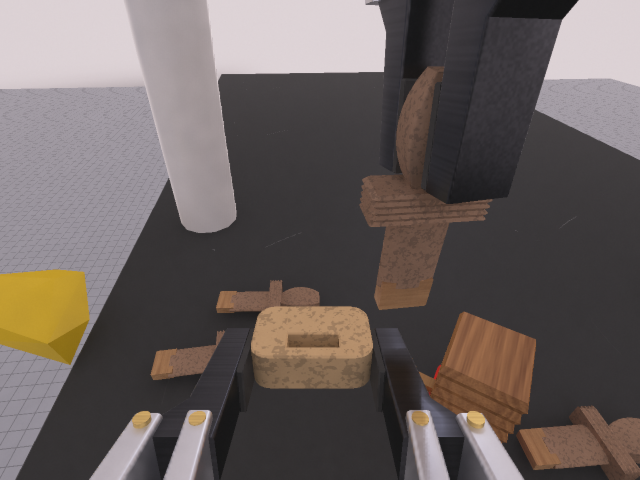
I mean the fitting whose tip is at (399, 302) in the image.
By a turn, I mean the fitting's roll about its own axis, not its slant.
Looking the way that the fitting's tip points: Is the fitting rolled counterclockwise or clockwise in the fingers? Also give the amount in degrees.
Clockwise, 8°
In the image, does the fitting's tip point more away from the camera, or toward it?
Away
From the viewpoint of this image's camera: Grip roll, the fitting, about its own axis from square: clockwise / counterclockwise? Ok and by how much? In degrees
Clockwise, 8°
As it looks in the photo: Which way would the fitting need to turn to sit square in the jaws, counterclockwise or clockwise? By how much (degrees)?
Counterclockwise, 8°
